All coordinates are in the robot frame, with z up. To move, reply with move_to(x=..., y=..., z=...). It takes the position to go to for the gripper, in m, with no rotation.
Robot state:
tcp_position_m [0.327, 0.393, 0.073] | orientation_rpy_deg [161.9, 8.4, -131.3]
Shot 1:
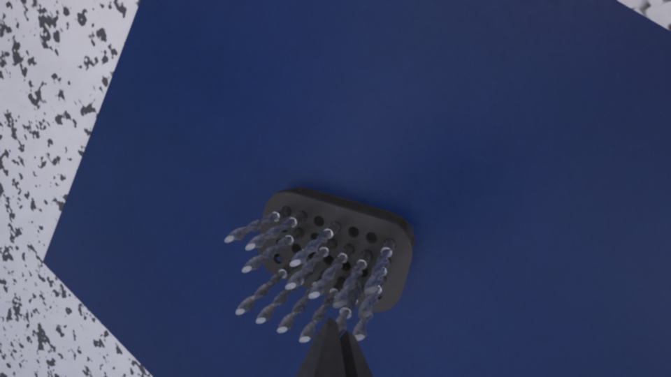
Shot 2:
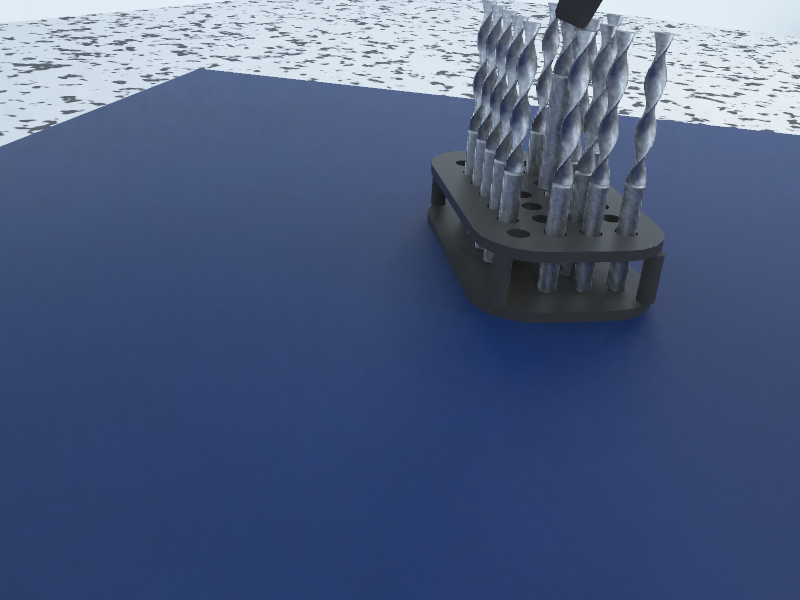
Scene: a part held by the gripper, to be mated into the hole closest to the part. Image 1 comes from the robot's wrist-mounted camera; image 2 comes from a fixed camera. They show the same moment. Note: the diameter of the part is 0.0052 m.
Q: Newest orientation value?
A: [161.9, 8.4, -131.3]
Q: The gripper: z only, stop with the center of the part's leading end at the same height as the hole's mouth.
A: move_to(x=0.327, y=0.393, z=0.064)
